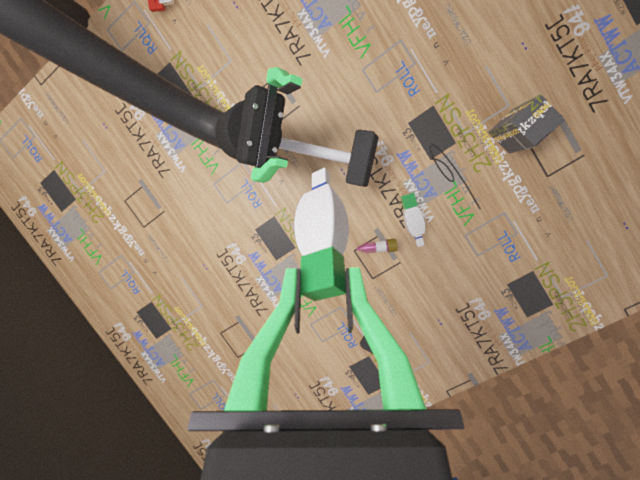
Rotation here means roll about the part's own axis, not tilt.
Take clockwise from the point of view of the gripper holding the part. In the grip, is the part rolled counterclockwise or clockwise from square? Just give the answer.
Counterclockwise
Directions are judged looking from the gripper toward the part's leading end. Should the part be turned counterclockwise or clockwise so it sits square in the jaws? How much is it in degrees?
Clockwise, 31.3°
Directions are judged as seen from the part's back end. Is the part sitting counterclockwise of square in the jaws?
Yes
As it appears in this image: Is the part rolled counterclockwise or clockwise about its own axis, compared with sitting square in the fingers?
Counterclockwise
